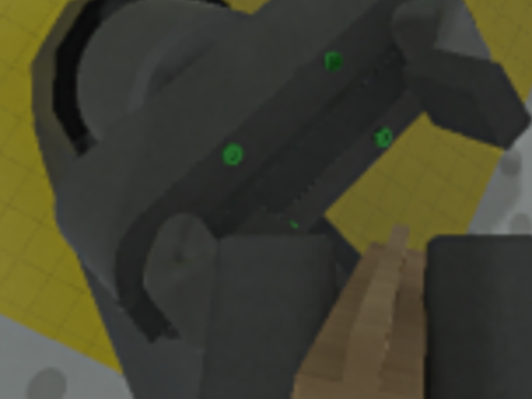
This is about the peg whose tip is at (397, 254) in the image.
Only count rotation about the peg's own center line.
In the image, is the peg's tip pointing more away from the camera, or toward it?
away

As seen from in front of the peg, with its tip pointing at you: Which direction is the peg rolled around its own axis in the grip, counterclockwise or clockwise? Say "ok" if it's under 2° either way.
counterclockwise

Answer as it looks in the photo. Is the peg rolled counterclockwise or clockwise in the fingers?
clockwise

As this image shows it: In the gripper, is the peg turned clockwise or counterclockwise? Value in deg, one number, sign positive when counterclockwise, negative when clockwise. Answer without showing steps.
-10
